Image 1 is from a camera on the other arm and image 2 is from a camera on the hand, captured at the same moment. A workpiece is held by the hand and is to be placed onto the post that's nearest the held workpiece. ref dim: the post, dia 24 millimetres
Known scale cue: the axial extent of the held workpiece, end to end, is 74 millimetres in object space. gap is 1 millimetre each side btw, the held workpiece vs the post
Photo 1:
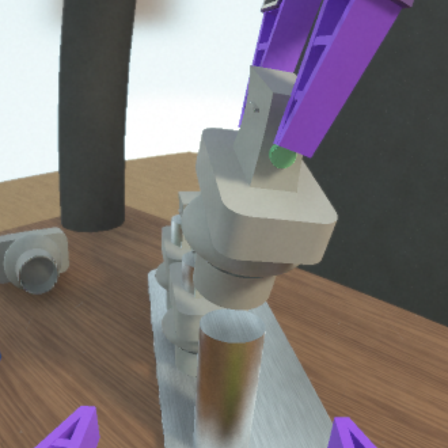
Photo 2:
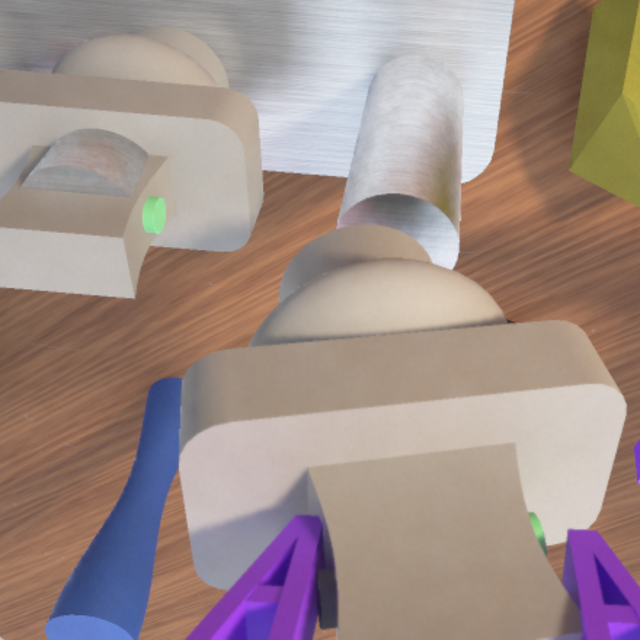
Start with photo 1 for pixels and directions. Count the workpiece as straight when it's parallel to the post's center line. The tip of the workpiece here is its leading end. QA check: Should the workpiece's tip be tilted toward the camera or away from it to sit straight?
The tip should be tilted 13.6° toward the camera.
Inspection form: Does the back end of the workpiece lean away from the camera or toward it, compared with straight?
The back end leans 13.6° toward the camera.
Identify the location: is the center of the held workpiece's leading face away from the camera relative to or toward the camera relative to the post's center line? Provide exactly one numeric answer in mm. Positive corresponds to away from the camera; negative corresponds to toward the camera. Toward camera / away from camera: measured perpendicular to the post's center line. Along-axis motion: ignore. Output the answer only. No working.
5
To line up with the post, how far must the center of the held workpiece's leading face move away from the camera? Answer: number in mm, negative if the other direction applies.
-5
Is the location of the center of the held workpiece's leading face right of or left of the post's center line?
Left
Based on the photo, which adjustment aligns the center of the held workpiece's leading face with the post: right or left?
Right
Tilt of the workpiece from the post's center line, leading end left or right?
Left
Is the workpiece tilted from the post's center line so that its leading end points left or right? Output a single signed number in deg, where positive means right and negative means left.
-8.3
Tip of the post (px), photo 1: (232, 324)
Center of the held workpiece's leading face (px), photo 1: (231, 282)
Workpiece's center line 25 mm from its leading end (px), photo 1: (247, 224)
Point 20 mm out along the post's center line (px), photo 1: (237, 274)
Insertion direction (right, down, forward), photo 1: [-0.05, 0.90, 0.43]
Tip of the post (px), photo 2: (396, 246)
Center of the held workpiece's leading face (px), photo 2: (359, 291)
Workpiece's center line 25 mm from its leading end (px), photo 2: (383, 385)
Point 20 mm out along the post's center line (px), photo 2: (387, 315)
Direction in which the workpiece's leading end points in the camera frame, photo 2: [-0.21, -0.56, 0.80]
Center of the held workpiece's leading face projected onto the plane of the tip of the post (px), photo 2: (367, 244)
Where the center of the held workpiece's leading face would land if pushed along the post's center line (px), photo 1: (228, 317)
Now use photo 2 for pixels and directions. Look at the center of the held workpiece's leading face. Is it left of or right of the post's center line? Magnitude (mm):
6 mm left
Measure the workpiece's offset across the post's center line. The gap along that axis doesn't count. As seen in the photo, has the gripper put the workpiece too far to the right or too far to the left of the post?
It has put it too far to the left.
